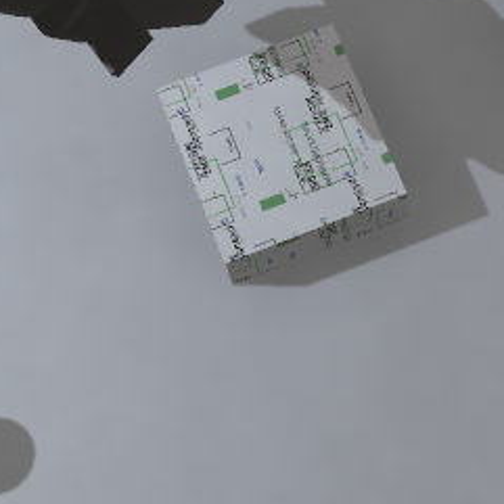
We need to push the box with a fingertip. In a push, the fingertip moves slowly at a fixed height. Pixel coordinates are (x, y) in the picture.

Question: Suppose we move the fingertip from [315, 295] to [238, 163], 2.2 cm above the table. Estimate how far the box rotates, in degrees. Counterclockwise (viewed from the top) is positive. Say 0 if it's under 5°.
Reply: -24
